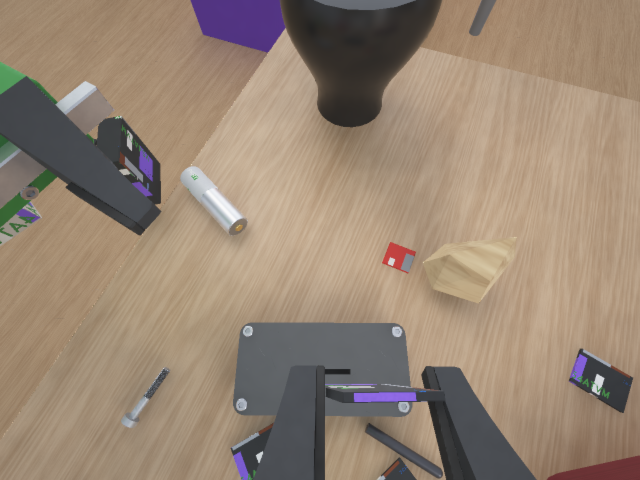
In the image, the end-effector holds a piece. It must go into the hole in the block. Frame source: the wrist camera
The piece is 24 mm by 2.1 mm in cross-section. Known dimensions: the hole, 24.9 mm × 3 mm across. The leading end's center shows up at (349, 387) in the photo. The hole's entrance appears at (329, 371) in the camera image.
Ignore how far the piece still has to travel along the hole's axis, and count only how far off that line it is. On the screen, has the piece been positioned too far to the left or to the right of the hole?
It has been positioned too far to the right.
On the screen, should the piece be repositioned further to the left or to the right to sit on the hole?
It should be repositioned further to the left.
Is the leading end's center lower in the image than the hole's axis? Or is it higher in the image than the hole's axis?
lower
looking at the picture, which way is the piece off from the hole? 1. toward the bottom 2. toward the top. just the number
1
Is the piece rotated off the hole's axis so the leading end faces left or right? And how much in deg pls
left, 14°
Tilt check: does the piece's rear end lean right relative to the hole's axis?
yes
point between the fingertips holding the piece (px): (373, 369)
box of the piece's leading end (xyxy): [312, 384, 385, 391]
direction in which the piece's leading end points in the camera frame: [-0.22, 0.36, 0.91]
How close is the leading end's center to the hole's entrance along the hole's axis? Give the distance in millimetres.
Hard to tell when looking along the axis: about 73 to 93 mm. A look from the side would help.
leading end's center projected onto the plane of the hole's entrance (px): (337, 377)
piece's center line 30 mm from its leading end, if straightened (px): (360, 397)
